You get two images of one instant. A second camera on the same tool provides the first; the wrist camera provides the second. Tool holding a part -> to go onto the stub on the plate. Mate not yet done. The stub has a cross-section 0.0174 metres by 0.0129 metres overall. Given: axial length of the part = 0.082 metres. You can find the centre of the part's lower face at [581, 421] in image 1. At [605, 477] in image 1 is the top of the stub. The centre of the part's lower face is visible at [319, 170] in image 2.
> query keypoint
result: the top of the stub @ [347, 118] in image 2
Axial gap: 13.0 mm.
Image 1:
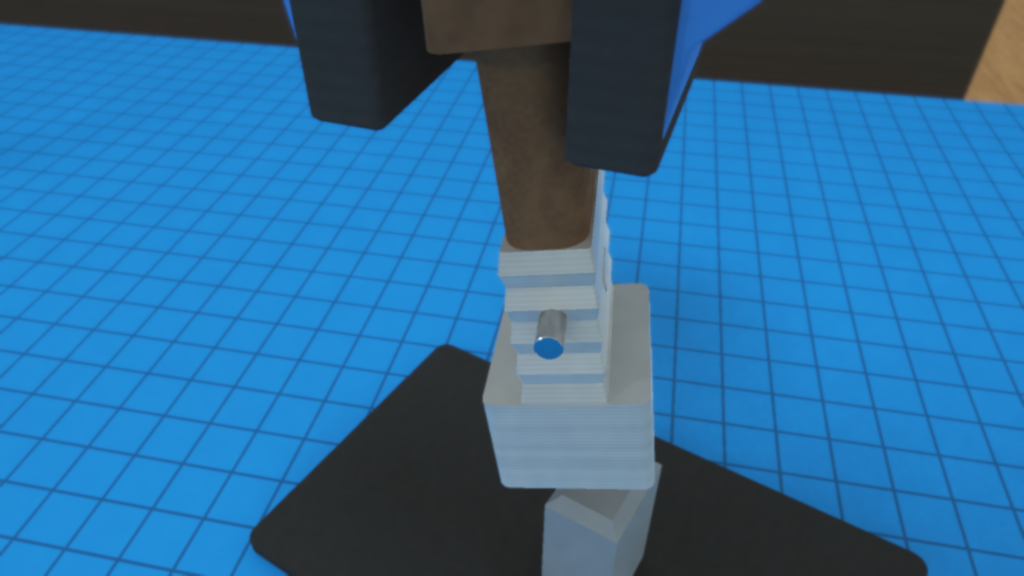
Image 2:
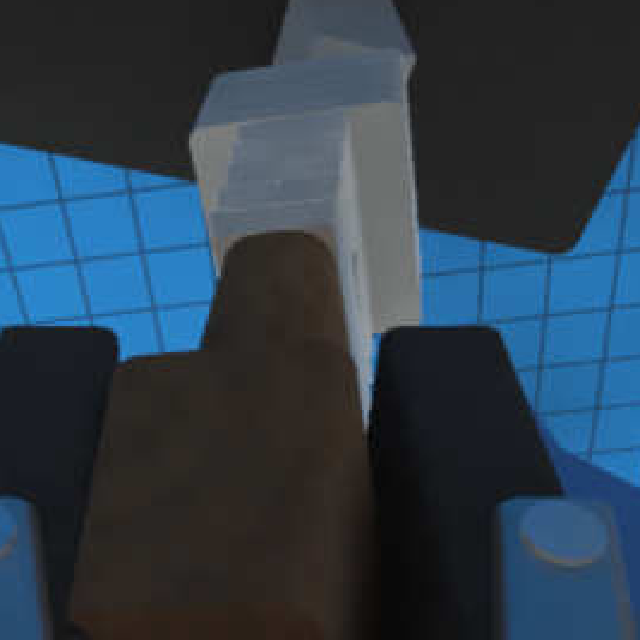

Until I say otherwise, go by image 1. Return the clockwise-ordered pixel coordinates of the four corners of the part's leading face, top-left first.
[522, 365], [652, 363], [655, 491], [499, 488]

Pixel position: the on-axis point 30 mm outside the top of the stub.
[623, 344]

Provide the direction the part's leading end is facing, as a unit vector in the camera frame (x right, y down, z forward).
[0.14, 0.81, 0.56]

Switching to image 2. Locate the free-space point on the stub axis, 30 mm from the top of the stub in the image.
[379, 235]

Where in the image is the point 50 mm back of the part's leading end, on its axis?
[280, 426]

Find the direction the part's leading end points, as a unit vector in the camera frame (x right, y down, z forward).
[0.16, -0.62, 0.77]

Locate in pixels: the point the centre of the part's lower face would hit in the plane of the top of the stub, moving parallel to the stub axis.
[310, 125]

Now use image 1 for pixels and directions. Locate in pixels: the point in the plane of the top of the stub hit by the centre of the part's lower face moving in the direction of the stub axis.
[577, 473]

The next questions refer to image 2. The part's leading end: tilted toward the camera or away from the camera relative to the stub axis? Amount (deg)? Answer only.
away, 4 degrees

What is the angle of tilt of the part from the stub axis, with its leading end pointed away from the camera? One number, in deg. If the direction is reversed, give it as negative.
4

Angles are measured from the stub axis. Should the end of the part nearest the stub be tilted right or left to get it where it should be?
left

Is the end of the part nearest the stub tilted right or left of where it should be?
right

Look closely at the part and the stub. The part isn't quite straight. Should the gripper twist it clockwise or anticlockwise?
clockwise

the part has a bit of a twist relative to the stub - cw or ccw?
ccw

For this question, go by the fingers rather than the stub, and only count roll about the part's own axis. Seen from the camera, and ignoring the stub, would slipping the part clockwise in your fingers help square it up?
Yes

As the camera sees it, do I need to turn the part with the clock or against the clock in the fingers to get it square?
with
